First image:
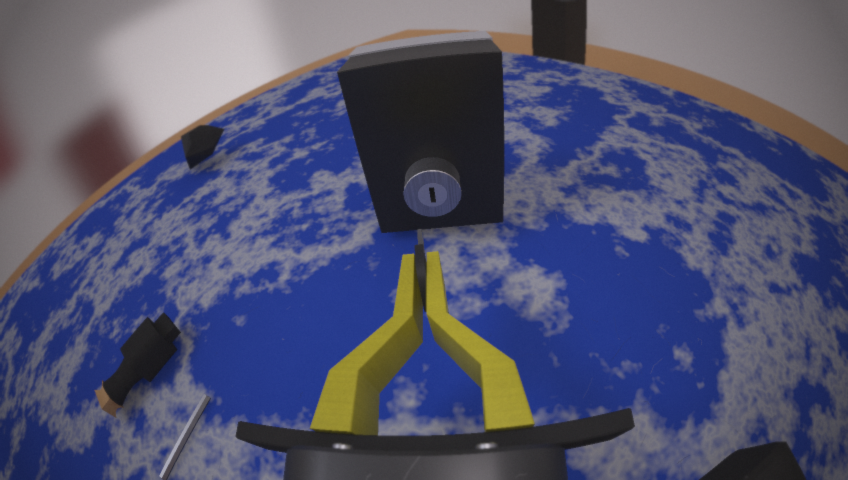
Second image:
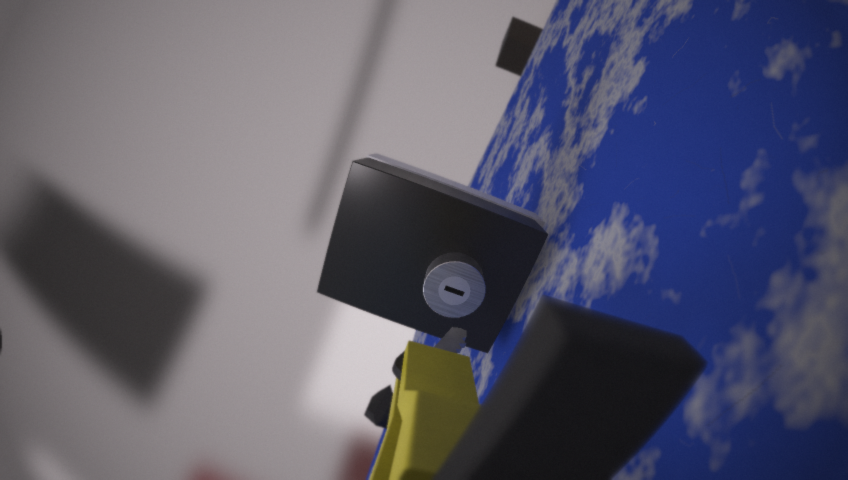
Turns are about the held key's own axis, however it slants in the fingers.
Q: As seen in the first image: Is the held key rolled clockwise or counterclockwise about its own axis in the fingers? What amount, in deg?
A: 1° counterclockwise
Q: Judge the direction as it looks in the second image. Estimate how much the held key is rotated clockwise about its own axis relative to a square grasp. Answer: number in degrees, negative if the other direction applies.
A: -1
